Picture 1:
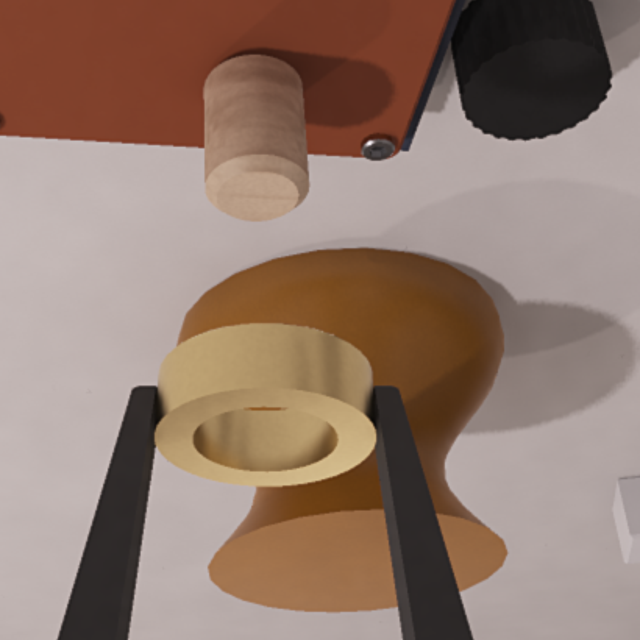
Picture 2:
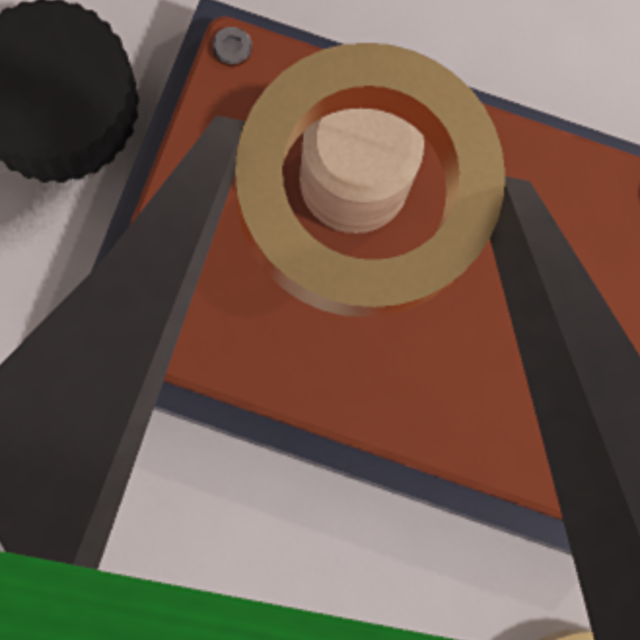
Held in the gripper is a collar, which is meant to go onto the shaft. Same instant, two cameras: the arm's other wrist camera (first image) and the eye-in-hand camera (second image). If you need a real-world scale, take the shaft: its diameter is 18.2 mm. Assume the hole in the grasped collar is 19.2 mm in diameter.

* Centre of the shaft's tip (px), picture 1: [257, 197]
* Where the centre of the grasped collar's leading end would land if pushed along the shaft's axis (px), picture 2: [343, 261]
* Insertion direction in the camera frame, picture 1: [-0.04, -0.83, 0.56]
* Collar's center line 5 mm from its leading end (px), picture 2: [367, 180]
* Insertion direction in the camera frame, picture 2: [-0.07, 0.27, 0.96]
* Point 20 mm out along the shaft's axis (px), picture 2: [373, 100]
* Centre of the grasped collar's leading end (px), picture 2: [362, 189]
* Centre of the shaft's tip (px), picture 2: [364, 139]
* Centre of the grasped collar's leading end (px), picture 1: [265, 378]
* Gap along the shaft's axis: 45 mm
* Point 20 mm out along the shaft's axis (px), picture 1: [261, 295]
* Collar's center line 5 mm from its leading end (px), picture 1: [265, 411]
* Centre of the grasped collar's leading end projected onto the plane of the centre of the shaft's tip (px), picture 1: [254, 125]
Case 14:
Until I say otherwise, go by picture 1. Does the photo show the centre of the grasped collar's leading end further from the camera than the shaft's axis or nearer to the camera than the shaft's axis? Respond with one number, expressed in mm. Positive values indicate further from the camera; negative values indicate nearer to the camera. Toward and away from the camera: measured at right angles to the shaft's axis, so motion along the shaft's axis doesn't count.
-19
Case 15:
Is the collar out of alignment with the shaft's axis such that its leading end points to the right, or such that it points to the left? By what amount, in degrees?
Right, 2 deg
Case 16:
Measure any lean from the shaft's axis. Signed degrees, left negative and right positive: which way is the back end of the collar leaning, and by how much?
-2°
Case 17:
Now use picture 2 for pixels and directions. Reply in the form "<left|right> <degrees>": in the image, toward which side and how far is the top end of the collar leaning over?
right 2
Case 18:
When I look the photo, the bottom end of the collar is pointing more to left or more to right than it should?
left
